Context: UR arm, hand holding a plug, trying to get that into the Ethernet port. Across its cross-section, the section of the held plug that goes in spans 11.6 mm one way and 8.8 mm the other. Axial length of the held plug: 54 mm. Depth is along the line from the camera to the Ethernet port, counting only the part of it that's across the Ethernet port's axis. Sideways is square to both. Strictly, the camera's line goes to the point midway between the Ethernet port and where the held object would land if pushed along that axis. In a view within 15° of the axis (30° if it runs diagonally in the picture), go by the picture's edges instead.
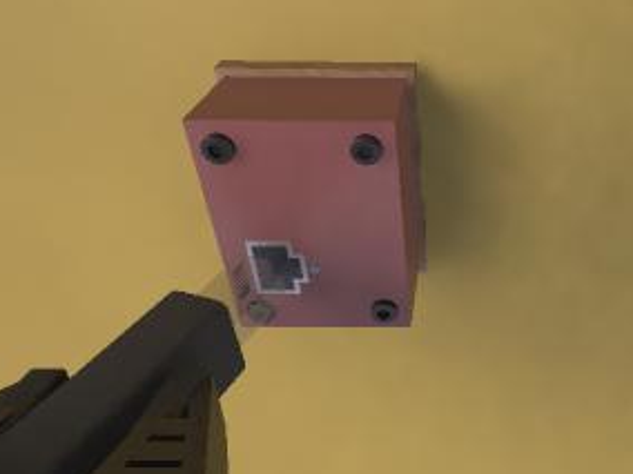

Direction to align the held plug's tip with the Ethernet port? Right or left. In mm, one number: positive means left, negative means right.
-1.3

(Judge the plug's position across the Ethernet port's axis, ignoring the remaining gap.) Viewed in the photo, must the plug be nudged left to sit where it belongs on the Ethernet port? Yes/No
No

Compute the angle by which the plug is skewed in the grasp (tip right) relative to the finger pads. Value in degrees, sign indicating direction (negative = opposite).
+17

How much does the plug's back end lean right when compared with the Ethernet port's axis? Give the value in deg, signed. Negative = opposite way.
-17

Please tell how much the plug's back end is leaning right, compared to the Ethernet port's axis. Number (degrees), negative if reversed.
-17
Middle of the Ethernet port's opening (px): [273, 268]
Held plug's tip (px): [262, 278]
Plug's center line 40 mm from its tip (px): [96, 443]
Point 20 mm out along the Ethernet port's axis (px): [242, 338]
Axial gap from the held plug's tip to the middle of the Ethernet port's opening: 4.5 mm
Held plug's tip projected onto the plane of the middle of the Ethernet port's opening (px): [268, 264]
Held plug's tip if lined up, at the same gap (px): [267, 282]
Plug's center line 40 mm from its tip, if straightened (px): [179, 456]
